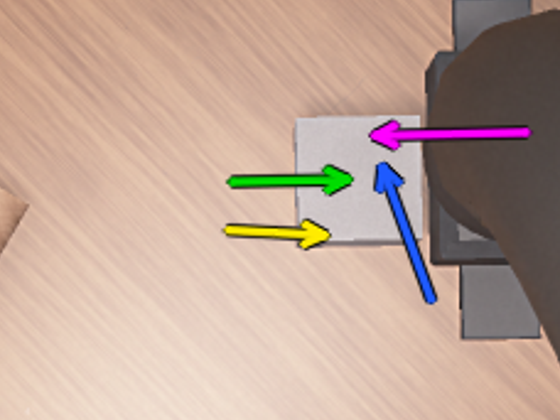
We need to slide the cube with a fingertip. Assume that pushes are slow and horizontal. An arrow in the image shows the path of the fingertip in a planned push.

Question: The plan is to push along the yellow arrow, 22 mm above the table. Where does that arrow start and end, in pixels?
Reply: From (228, 230) to (324, 235)

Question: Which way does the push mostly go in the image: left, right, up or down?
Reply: right

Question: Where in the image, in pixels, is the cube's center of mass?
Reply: (356, 182)

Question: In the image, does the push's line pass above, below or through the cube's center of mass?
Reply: Below it

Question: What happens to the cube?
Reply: It slides, and turns counterclockwise by about 15° (seen from above).
